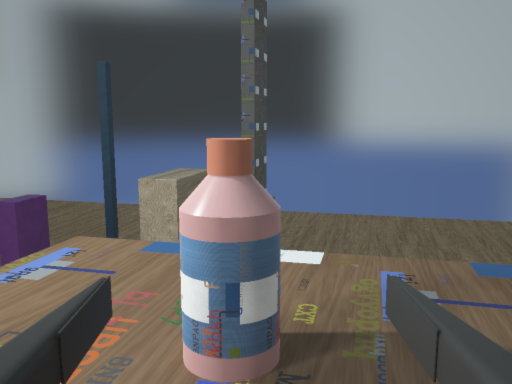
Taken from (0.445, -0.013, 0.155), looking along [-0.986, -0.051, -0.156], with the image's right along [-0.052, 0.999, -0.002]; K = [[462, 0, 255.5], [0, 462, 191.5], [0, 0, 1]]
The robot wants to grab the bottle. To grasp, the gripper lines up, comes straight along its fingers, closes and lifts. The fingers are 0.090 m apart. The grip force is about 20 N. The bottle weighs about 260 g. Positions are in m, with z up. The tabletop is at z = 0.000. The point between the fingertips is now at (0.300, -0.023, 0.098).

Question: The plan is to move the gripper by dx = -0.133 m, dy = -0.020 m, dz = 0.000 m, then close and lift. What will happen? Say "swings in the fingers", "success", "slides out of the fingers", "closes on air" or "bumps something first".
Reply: success

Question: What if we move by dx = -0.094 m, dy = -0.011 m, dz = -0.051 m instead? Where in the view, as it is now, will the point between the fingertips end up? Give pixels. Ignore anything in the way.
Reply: (241, 318)

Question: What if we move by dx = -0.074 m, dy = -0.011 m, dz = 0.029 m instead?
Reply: (237, 177)

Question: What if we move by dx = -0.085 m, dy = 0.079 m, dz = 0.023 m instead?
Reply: (419, 188)

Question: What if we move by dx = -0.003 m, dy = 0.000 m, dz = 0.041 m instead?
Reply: (249, 170)

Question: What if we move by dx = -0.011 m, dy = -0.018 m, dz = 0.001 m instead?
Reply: (201, 278)

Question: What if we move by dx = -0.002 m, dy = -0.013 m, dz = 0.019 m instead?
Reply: (210, 236)

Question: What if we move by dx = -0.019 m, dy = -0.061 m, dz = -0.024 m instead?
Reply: (93, 334)
